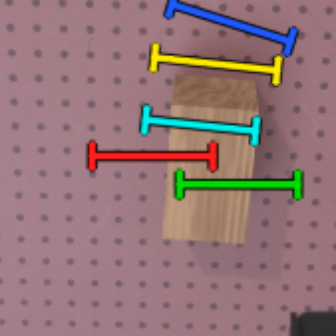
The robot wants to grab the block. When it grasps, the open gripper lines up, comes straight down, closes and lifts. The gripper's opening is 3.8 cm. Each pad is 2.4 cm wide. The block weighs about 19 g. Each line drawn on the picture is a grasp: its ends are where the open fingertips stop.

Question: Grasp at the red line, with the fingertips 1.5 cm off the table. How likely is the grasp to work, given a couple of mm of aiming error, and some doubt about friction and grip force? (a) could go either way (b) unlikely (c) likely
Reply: b
